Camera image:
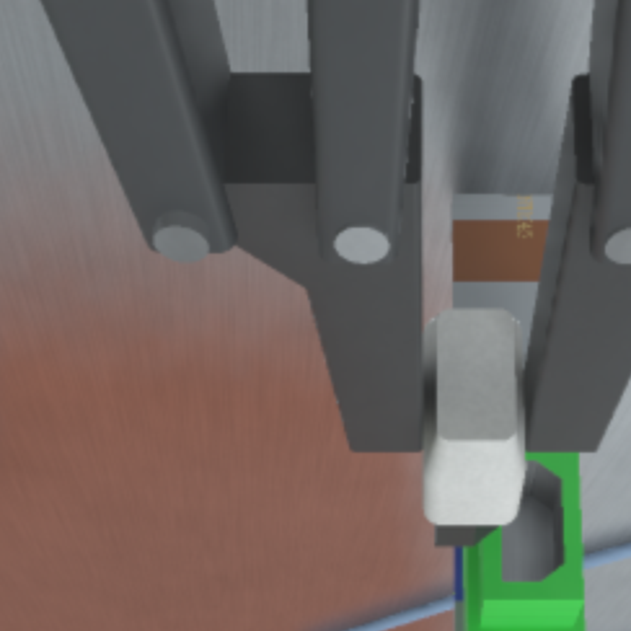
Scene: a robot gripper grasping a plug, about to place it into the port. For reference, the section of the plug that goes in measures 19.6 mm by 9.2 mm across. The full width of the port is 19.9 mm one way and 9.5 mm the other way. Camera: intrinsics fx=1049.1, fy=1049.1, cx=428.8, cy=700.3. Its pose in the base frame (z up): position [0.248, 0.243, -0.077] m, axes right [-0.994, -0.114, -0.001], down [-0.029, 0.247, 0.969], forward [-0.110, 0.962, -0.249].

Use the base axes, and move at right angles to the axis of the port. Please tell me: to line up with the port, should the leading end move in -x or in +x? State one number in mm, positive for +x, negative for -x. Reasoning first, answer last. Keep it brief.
Move right ≈ 10.5 mm, along [-0.98, -0.11, 0.16]
Move away from the camera ≈ -0.6 mm, along [-0.16, -0.02, -0.99]
x: 10.5 × -0.98 + -0.6 × -0.16 = -10.2 mm
Answer: -10.2

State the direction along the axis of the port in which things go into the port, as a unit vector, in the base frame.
[-0.11, 0.99, 0.00]

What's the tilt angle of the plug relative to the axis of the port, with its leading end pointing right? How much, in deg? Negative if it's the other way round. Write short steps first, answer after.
Leading end at x=466, y=484
20 mm back along its center line: x=472, y=414
If it were straight, that would be at x=472, y=413
The difference has a component of 0.1 px right
At about 7.87 px/mm, that's 0.1 / 7.87 = 0.0 mm
Its tail end leans asin(0.0 / 20) = 0° that way
Answer: 0

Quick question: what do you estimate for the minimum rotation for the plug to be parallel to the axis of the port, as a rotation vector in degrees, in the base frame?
[0, 0, 0]

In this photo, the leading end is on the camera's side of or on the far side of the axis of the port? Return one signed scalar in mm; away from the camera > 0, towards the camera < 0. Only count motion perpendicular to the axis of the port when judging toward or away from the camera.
0.6

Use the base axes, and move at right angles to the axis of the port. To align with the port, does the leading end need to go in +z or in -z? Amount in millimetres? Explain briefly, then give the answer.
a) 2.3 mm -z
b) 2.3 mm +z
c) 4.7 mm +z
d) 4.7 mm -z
Move right ≈ 10.5 mm, along [-0.98, -0.11, 0.16]
Move away from the camera ≈ -0.6 mm, along [-0.16, -0.02, -0.99]
z: 10.5 × 0.16 + -0.6 × -0.99 = 2.3 mm
Answer: b
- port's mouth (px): x=532, y=520
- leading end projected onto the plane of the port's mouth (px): x=464, y=506
